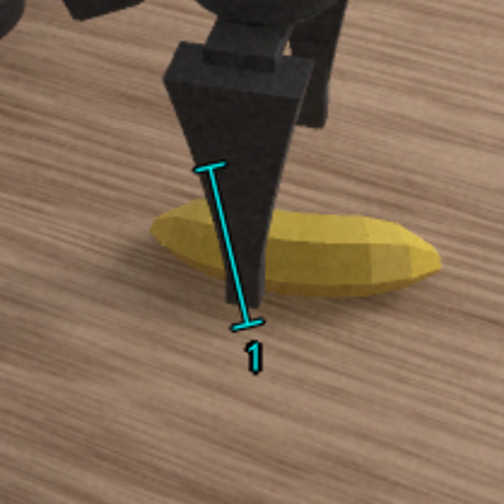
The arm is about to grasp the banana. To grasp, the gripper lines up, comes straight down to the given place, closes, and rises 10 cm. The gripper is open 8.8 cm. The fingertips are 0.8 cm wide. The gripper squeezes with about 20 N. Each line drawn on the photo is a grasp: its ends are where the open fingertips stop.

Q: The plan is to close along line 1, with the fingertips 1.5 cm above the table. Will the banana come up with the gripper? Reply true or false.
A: false
